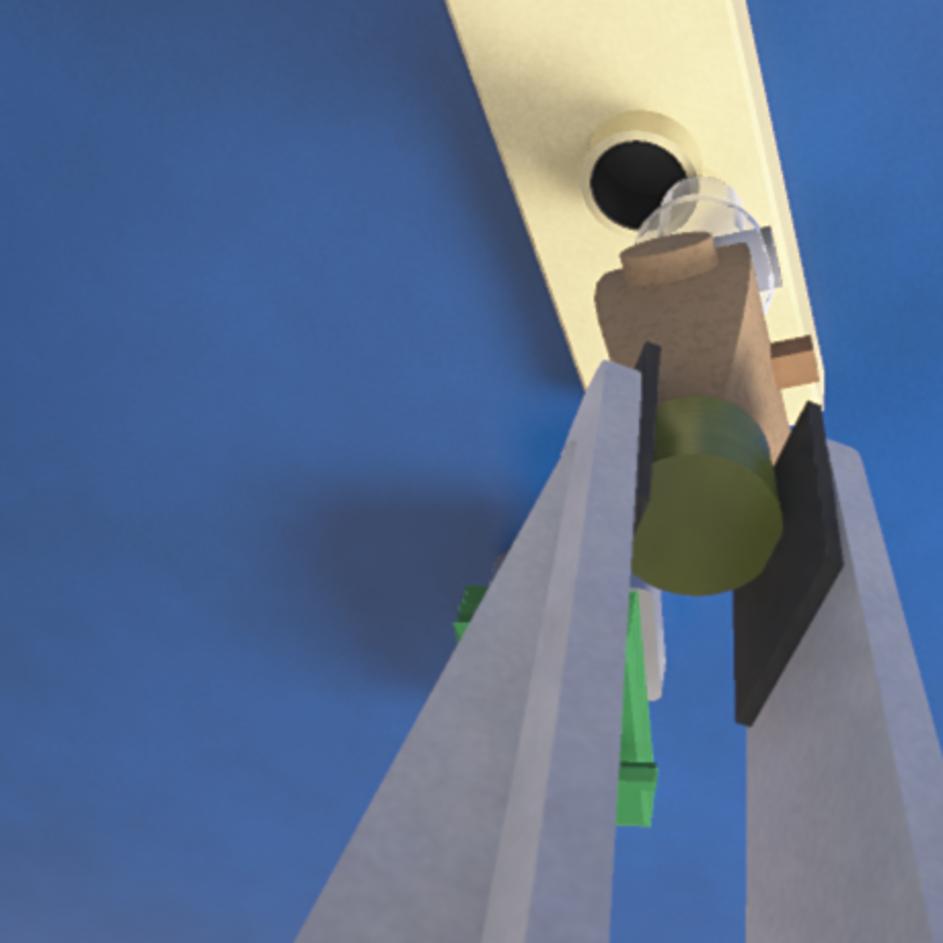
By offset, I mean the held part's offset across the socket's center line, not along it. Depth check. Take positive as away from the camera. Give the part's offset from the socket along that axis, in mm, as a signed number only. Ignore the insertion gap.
+1.2
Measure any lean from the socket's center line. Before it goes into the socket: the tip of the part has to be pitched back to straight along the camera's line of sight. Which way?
Toward the lens
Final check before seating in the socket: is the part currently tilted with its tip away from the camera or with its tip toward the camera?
It is tilted with its tip 8° away from the camera.
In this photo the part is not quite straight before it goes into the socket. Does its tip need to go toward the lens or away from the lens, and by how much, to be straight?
Toward the lens, 8°
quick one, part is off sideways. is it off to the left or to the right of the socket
to the right
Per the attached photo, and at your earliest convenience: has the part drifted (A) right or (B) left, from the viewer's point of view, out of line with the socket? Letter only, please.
A
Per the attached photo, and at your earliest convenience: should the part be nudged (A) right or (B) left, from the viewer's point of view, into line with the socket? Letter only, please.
B
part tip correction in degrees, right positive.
2
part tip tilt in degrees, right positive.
-2
